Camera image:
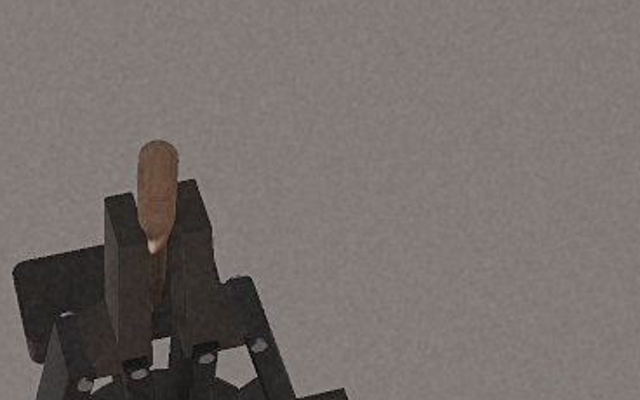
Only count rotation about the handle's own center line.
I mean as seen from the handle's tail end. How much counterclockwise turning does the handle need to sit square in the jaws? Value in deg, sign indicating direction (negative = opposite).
-18
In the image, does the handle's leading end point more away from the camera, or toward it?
toward
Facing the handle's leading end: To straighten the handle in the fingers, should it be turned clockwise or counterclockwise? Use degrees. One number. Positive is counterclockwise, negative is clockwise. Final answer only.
+18
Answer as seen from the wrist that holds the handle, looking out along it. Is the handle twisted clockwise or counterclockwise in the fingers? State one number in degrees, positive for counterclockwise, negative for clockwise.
+18
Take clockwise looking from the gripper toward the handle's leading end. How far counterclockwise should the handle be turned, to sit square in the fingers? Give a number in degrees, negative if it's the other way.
-18
